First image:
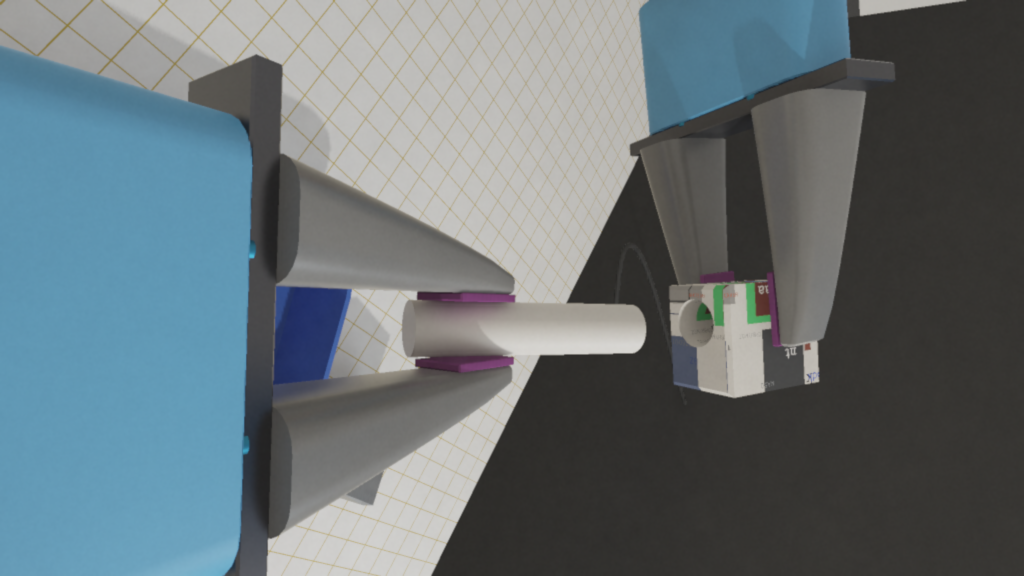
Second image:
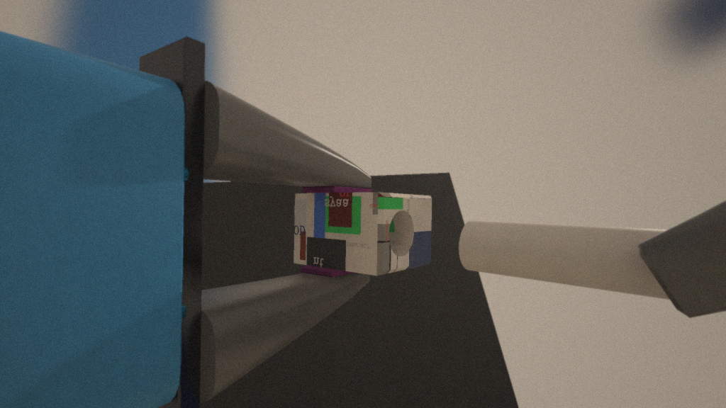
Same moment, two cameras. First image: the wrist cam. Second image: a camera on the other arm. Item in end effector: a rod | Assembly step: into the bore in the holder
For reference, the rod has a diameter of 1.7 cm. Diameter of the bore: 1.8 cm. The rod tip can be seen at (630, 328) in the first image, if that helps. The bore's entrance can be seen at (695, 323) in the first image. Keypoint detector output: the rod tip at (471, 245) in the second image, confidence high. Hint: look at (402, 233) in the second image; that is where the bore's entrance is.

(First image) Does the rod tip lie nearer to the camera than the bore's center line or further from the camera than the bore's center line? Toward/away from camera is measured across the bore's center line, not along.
Further
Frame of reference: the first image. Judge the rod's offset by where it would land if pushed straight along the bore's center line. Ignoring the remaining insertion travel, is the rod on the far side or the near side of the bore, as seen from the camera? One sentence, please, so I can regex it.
It is on the far side.
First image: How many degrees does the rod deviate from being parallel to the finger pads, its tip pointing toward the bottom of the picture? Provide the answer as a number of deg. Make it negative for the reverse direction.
0
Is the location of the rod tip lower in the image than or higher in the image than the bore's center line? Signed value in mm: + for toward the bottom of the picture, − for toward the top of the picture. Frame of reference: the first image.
0
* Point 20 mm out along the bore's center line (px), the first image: (652, 327)
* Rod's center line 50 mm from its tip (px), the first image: (501, 328)
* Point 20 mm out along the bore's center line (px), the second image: (450, 236)
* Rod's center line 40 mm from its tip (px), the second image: (609, 258)
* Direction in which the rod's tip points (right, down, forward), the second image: [-0.72, -0.02, 0.69]
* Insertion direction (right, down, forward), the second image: [-0.78, -0.01, 0.62]
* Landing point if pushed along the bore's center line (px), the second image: (401, 239)
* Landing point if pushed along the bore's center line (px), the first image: (690, 322)
